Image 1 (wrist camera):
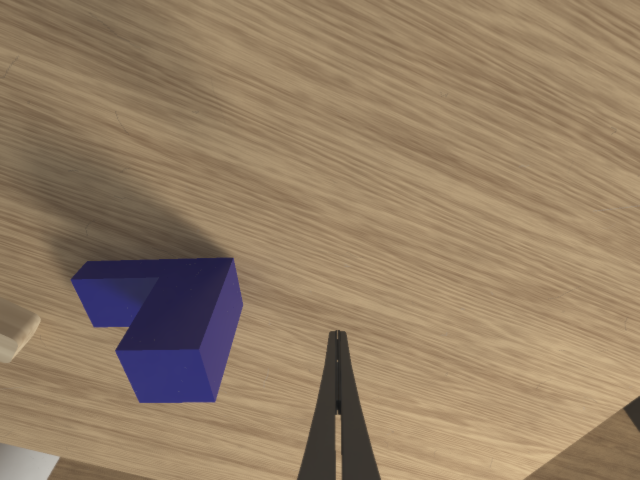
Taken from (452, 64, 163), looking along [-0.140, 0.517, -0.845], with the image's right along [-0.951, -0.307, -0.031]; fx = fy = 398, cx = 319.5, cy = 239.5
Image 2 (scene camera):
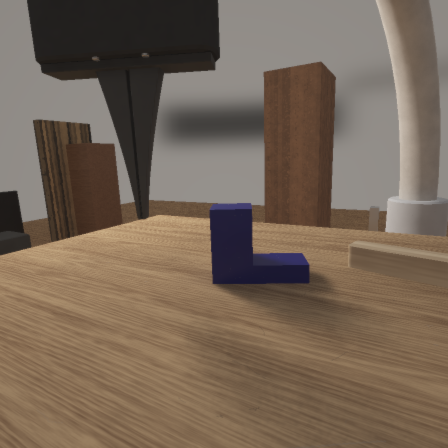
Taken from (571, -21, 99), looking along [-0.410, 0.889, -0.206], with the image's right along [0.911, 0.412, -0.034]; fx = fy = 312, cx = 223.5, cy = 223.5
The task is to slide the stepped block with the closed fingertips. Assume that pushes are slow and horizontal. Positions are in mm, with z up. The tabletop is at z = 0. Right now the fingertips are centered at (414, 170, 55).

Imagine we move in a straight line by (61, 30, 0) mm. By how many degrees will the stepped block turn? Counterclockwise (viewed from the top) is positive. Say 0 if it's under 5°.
7

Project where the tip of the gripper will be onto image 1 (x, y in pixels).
(167, 350)

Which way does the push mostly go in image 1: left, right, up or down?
left

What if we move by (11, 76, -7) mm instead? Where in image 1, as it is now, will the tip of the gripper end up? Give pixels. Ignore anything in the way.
(265, 425)

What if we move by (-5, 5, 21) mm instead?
(345, 396)

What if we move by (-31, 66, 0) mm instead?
(352, 446)

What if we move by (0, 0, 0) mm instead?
(336, 336)

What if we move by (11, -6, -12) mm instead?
(317, 297)

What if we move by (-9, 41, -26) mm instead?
(327, 357)
